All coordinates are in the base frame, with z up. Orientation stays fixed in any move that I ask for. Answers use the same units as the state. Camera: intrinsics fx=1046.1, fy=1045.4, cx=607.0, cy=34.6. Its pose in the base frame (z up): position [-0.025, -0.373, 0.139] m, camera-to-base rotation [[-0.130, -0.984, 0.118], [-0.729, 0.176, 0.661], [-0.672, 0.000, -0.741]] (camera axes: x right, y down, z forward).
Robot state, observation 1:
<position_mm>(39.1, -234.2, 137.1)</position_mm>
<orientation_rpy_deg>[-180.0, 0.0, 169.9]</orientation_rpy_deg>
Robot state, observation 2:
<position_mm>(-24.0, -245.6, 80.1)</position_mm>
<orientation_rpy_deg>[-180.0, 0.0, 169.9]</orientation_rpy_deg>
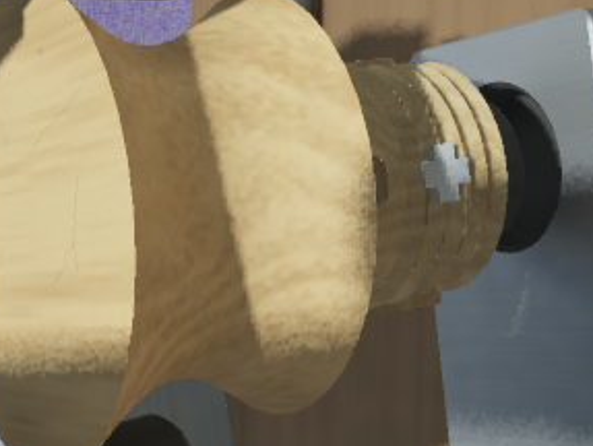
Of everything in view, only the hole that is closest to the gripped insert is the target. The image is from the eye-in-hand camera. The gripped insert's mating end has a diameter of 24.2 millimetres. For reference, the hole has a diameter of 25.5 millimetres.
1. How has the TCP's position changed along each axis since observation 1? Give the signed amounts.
(-63.1, -11.4, -57.0)
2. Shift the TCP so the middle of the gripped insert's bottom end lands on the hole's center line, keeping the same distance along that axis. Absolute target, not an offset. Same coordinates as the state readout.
(-24.0, -245.6, 80.1)
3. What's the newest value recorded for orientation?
[-180.0, 0.0, 169.9]
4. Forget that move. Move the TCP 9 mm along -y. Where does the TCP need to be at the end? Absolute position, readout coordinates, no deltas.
(-24.0, -254.6, 80.1)
